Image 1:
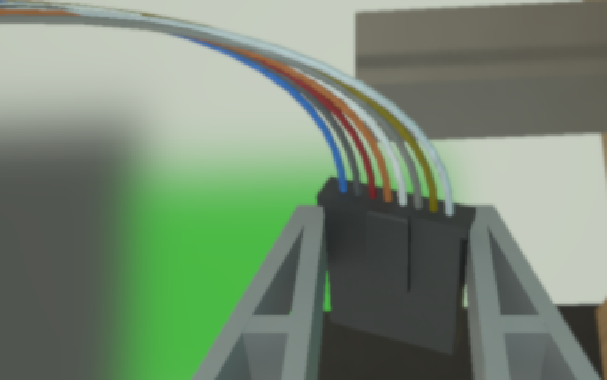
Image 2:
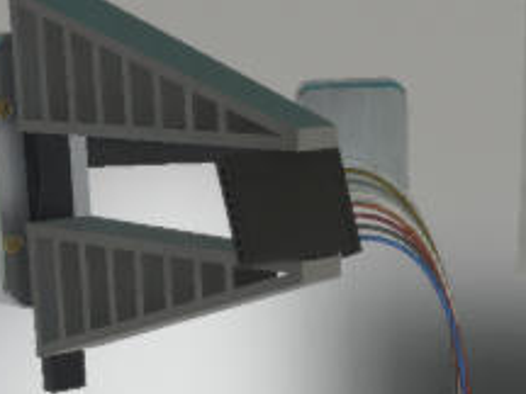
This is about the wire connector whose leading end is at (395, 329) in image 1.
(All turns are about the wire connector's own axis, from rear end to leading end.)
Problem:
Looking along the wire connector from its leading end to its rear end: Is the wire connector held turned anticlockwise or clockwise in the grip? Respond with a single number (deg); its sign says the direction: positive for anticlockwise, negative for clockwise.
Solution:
19
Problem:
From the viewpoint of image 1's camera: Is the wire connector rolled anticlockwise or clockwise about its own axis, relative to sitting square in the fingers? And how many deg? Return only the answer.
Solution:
19° clockwise
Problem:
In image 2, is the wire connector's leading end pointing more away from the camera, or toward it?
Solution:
Toward
